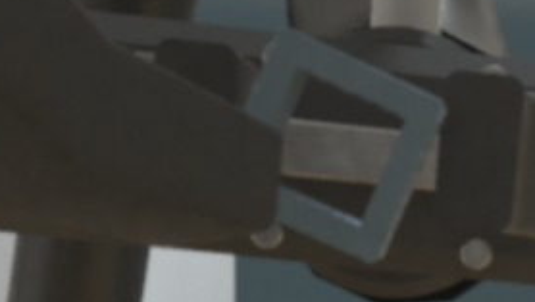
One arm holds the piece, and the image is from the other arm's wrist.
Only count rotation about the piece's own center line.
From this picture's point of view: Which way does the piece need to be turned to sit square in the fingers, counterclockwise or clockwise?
counterclockwise
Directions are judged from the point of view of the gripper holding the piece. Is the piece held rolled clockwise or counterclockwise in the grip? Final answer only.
counterclockwise
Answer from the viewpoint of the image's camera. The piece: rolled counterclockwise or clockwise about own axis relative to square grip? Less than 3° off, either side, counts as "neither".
clockwise
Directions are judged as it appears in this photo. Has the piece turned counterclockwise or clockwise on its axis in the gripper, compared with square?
clockwise
